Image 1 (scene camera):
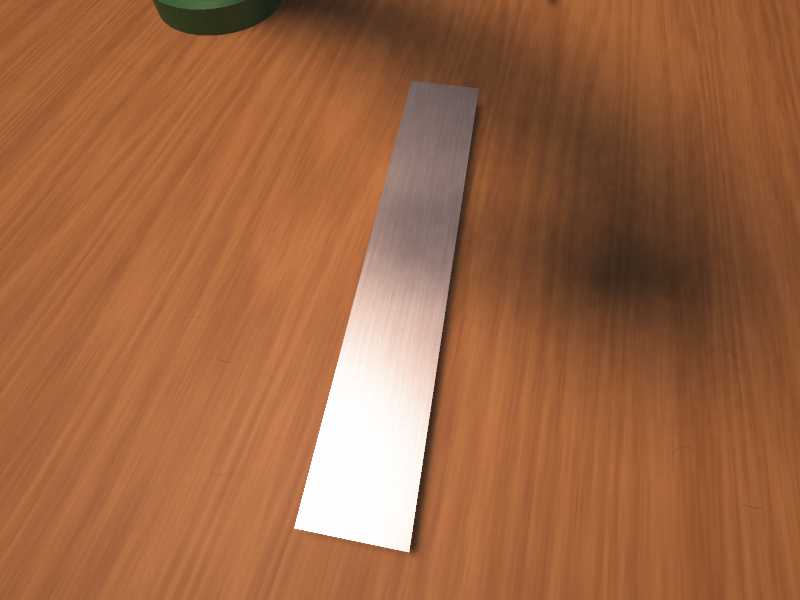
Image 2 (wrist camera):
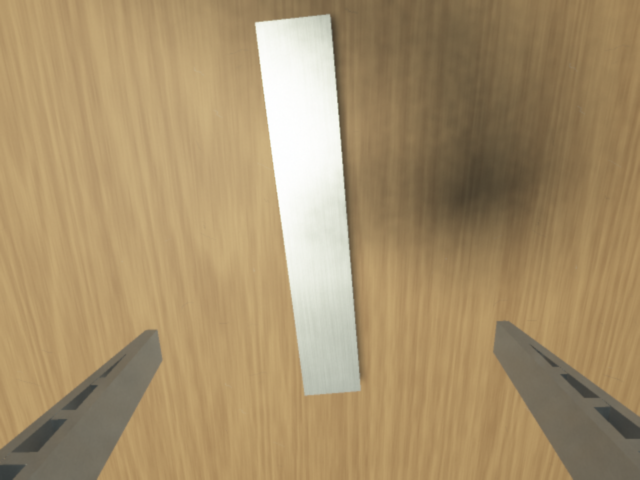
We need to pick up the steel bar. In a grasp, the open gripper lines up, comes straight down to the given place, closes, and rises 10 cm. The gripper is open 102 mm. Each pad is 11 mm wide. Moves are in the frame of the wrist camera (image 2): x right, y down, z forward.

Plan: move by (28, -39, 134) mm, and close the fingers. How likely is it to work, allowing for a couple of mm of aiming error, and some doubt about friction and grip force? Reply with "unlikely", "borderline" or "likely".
borderline

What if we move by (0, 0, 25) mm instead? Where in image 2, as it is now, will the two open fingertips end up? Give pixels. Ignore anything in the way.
(187, 327) and (465, 320)

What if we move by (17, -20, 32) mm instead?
(236, 272) and (502, 265)
